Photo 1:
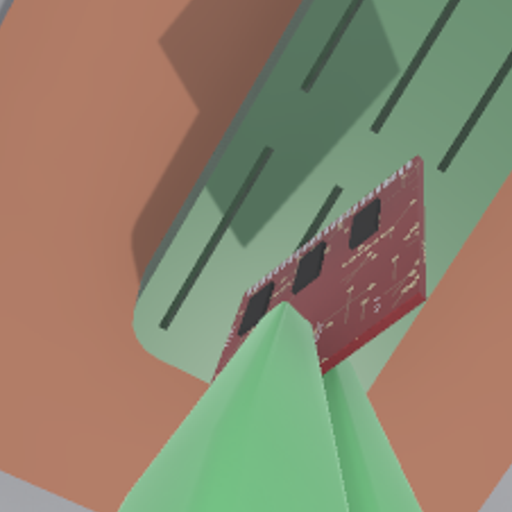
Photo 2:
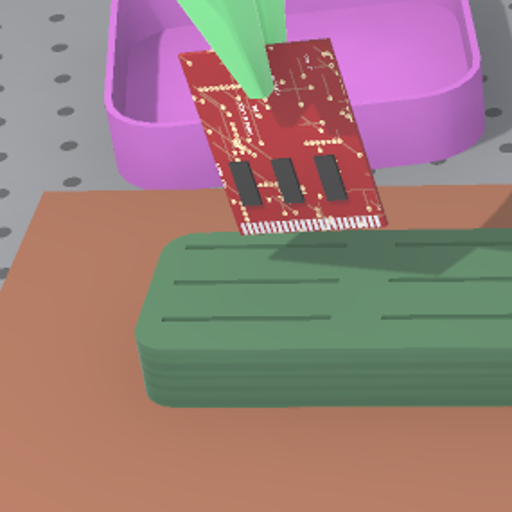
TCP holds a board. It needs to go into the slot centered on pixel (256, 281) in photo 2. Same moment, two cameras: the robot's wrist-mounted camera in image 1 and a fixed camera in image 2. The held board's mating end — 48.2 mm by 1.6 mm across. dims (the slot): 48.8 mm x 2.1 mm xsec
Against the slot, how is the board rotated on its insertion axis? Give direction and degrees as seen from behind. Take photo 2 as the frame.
Clockwise 16.4°
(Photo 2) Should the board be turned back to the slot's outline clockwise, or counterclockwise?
counterclockwise
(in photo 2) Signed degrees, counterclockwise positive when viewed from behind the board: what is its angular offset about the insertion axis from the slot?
-16.4
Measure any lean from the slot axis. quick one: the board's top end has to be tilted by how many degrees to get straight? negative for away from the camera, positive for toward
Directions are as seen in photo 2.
+9.2°
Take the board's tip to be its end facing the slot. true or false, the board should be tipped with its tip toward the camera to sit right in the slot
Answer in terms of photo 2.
false
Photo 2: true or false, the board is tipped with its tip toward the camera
true
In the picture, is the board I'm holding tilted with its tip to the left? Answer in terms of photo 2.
No
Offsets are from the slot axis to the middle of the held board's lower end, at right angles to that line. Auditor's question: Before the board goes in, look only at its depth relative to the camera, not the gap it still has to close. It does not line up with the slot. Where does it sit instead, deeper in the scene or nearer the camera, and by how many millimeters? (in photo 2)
Nearer the camera, 3 mm
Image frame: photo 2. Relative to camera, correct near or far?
Far
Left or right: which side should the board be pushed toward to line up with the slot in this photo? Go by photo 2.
left
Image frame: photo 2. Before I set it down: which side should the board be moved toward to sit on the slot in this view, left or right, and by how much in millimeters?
Left, 18 millimeters
